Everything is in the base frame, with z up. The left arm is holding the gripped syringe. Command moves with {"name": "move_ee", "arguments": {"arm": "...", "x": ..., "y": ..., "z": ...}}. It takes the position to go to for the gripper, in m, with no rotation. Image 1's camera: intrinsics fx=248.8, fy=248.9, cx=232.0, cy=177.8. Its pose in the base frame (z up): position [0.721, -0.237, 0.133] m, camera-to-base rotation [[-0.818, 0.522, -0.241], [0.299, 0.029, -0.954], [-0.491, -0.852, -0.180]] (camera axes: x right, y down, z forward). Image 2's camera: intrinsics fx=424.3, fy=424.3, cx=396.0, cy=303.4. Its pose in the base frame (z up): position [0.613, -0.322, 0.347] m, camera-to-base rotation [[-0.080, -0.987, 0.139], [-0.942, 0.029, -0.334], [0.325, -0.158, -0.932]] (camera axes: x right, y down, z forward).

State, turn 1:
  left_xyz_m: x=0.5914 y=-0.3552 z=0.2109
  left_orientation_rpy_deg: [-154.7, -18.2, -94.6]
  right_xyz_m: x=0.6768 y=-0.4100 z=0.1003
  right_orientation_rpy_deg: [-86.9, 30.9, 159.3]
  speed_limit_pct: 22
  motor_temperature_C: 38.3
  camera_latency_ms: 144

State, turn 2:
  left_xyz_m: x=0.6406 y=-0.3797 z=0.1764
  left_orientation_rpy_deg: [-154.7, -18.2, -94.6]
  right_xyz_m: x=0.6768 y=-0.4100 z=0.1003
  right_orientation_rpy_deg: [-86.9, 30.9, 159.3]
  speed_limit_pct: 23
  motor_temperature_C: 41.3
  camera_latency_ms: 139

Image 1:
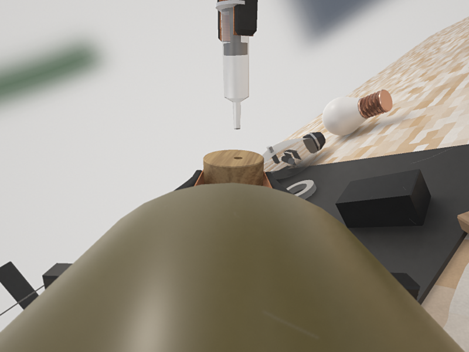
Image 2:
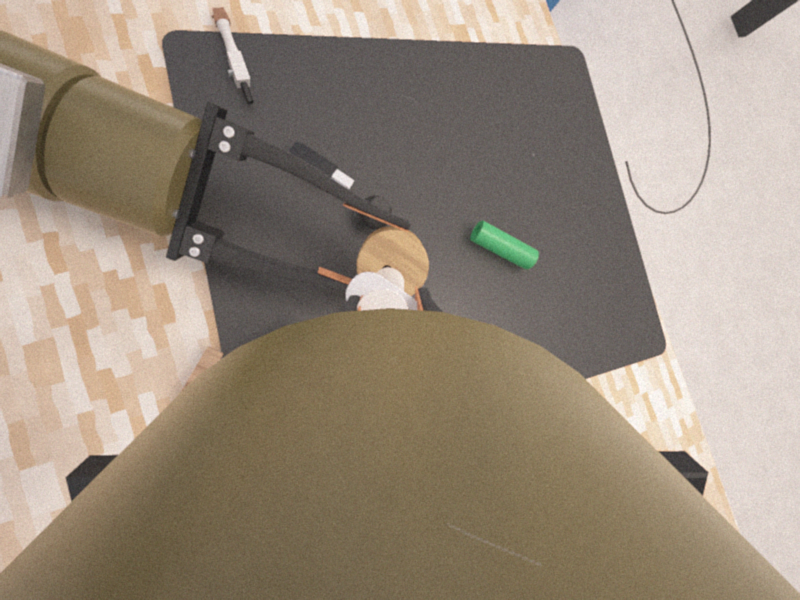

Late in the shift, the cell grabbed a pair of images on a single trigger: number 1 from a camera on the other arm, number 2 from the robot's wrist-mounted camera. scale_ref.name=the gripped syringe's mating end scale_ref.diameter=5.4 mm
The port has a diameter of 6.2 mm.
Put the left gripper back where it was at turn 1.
{"name": "move_ee", "arguments": {"arm": "left", "x": 0.5914, "y": -0.3552, "z": 0.2109}}
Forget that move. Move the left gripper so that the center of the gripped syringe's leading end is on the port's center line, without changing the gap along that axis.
{"name": "move_ee", "arguments": {"arm": "left", "x": 0.6405, "y": -0.3781, "z": 0.1758}}
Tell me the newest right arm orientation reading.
[-86.9, 30.9, 159.3]
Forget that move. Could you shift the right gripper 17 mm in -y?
{"name": "move_ee", "arguments": {"arm": "right", "x": 0.6768, "y": -0.4270, "z": 0.1003}}
